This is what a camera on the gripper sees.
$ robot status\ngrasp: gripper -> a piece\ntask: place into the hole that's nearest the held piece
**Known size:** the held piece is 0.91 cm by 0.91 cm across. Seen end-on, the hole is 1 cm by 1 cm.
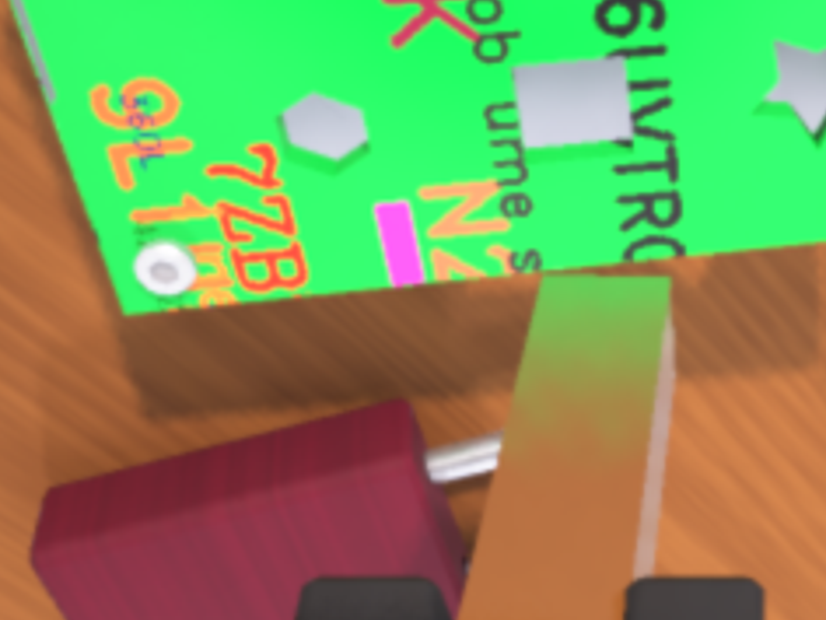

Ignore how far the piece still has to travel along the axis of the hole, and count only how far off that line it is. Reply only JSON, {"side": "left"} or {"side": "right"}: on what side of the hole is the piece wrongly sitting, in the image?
{"side": "right"}
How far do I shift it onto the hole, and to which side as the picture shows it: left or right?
1.9 mm to the left
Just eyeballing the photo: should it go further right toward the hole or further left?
It should go further left.
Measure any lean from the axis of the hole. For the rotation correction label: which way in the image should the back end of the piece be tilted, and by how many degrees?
Right, 9°
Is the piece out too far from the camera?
Yes
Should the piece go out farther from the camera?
No
